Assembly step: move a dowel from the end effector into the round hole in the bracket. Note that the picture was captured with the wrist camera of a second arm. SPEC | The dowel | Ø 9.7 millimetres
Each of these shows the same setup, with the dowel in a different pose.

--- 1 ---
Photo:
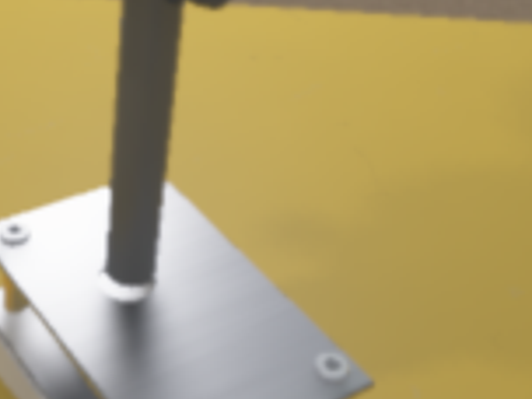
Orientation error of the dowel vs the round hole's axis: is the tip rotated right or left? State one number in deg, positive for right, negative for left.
0
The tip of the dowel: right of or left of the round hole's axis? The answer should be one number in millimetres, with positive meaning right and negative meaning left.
0.4
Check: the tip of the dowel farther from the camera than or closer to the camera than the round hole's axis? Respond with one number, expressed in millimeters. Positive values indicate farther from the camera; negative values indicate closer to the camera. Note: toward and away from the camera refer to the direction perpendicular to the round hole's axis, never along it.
-0.2
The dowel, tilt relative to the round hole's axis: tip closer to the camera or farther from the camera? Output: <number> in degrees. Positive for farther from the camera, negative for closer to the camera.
0
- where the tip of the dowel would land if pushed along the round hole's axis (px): (129, 279)

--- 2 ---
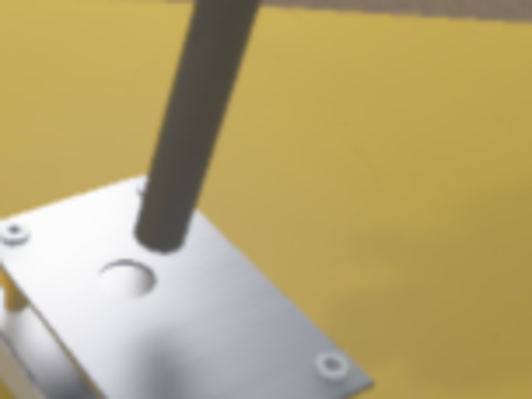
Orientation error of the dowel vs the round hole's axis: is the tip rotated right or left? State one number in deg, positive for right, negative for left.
-8
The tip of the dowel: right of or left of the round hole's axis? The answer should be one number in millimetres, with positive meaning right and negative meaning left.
4.9
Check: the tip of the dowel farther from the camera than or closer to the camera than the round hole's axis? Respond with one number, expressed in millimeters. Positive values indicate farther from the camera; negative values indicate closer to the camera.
-1.6
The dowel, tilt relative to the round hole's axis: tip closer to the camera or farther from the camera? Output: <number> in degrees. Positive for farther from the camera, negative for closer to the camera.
2
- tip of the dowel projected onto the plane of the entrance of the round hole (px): (153, 286)

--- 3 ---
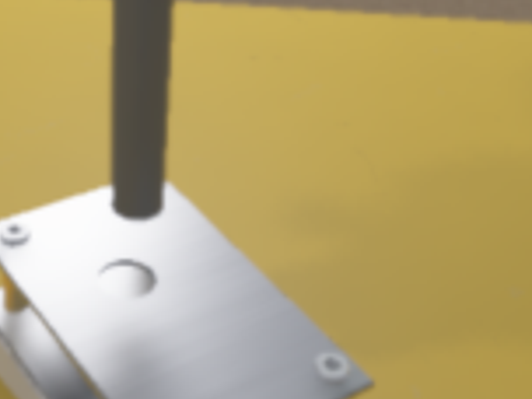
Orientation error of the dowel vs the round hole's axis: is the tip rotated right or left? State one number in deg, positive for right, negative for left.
3
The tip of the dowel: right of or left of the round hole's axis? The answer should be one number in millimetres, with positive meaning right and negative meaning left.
0.6
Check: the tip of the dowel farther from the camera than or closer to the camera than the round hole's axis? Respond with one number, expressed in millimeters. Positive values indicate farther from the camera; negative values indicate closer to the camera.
2.0
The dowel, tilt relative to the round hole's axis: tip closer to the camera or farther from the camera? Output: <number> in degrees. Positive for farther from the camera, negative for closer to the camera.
-1
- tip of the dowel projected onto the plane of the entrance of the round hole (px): (131, 271)

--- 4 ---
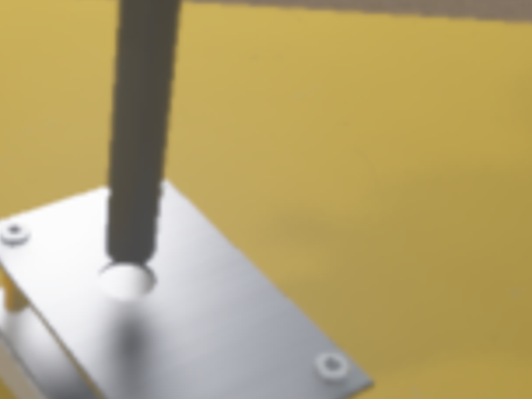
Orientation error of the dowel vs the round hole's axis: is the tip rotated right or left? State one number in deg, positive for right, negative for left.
0
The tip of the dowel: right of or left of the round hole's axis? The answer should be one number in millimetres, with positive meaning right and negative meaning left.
0.0
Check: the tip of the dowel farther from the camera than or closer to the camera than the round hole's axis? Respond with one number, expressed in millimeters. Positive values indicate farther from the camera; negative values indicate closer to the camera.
0.0
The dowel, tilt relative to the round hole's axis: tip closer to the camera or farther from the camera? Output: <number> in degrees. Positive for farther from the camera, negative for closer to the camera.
0
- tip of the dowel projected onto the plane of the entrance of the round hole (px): (127, 278)

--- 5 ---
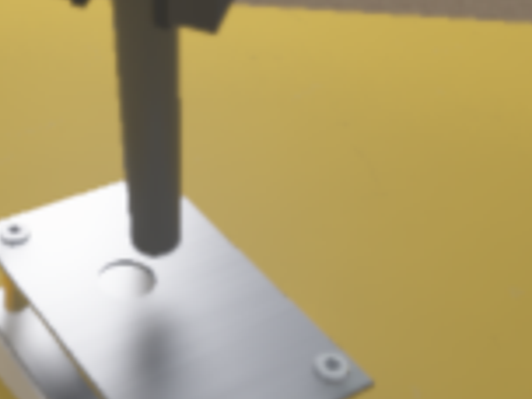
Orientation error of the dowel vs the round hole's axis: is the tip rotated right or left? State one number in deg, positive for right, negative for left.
5
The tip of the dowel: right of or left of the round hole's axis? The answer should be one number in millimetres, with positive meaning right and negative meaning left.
4.4
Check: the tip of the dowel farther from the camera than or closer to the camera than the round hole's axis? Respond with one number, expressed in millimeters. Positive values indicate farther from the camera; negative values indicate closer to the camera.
2.2
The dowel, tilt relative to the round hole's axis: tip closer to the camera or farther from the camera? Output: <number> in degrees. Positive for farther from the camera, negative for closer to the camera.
14
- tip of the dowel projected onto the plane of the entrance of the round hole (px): (151, 272)

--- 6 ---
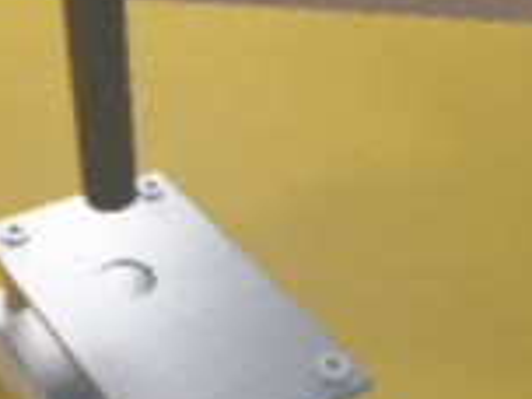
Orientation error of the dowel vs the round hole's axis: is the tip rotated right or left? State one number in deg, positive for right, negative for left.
7
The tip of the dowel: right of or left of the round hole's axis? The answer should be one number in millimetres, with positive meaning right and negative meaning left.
-4.0
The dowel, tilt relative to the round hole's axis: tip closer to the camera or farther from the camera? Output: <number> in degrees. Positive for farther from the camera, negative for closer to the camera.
1
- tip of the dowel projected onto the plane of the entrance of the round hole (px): (105, 277)

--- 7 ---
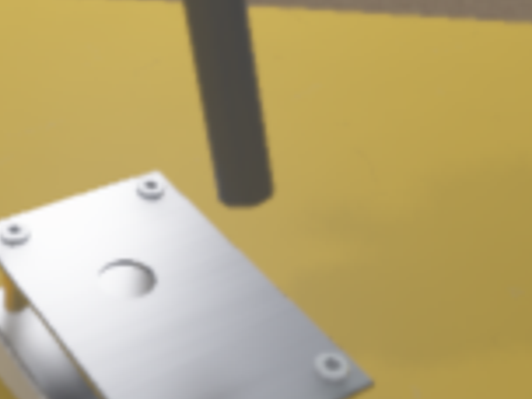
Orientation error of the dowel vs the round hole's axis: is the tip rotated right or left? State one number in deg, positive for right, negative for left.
15
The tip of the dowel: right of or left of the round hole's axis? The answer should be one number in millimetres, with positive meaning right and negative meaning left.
18.9
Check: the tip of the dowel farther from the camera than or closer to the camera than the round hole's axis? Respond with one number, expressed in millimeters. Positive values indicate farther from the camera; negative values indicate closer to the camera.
-3.7
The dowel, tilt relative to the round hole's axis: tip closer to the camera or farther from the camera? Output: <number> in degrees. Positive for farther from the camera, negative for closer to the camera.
-5
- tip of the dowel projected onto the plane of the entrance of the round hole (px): (228, 304)

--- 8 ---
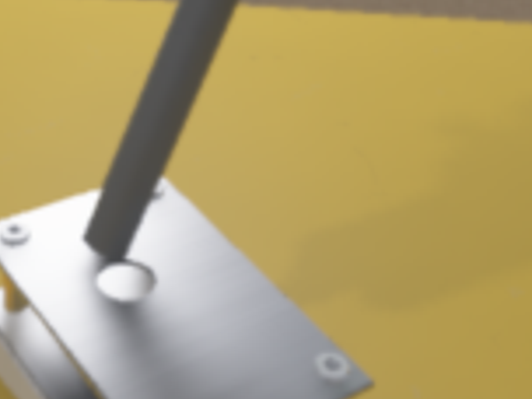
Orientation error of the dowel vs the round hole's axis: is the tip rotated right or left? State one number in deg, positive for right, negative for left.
-17
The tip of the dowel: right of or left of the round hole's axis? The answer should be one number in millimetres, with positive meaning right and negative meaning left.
-4.6
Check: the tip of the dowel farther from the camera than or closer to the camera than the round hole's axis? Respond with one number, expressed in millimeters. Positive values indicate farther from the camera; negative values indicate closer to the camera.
6.4
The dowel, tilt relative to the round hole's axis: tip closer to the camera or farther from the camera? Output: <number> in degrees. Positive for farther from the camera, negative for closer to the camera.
-14
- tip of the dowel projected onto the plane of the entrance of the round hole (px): (104, 254)
